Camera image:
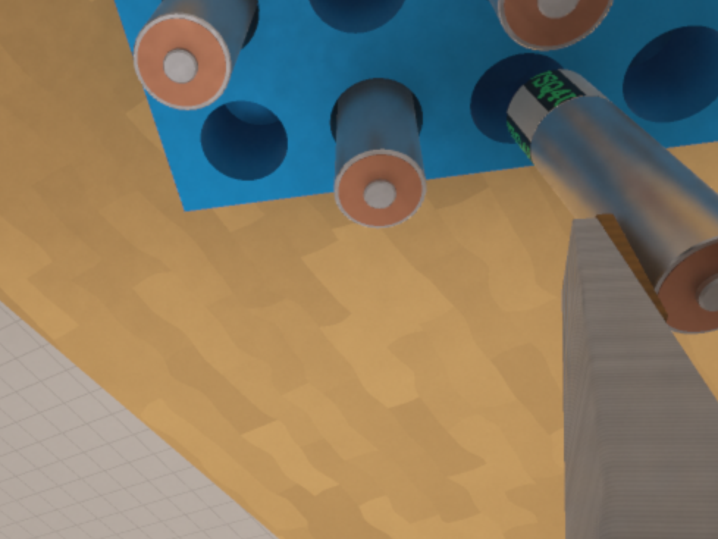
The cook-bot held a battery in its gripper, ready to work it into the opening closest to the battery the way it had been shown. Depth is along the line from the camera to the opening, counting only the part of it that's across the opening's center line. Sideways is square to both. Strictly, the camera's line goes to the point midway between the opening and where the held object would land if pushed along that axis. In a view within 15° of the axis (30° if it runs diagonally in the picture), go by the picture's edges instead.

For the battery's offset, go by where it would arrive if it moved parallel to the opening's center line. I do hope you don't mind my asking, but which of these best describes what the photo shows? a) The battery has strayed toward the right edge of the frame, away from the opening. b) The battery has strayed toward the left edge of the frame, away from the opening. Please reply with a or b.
a
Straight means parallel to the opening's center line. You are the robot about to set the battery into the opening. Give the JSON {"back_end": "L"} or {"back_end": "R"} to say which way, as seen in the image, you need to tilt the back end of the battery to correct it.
{"back_end": "L"}
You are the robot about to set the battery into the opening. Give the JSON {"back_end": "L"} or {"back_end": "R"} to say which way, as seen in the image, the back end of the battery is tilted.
{"back_end": "R"}
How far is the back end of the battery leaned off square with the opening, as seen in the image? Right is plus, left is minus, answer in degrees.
8°
